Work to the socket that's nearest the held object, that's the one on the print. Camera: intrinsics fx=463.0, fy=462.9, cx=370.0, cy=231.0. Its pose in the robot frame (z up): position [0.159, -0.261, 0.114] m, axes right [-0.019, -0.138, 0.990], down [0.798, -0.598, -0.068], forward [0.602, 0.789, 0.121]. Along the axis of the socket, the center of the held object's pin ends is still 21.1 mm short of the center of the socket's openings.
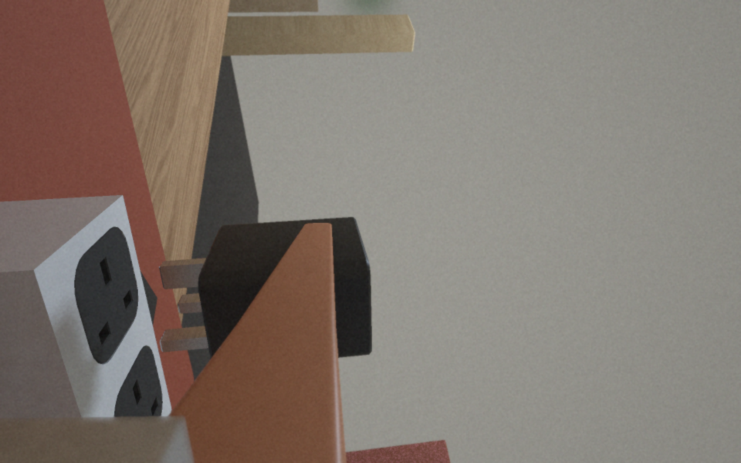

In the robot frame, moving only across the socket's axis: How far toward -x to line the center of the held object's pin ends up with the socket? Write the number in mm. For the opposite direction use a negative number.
-5.0
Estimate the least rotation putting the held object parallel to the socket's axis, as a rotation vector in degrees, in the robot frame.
[0, 0, 0]
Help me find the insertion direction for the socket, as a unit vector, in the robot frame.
[0.00, 0.00, -1.00]
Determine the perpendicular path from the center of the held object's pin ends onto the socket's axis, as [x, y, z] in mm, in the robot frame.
[5.0, 9.5, 0.0]
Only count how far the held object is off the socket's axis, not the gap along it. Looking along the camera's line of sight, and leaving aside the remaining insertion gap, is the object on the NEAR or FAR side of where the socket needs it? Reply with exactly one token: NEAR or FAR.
NEAR
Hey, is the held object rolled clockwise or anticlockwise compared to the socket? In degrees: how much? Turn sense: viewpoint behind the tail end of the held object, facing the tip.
0°
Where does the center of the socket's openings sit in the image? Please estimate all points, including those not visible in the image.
(111, 291)
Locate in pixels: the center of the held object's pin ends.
(166, 296)
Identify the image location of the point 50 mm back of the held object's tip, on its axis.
(322, 283)
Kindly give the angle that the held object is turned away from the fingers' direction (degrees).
98°
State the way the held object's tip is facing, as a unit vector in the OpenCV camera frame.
[-0.99, 0.07, -0.12]
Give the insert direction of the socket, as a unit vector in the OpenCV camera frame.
[-0.99, 0.07, -0.12]
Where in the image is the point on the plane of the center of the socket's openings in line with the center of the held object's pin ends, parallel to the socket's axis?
(96, 301)
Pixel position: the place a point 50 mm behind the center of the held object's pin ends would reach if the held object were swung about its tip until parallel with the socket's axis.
(322, 283)
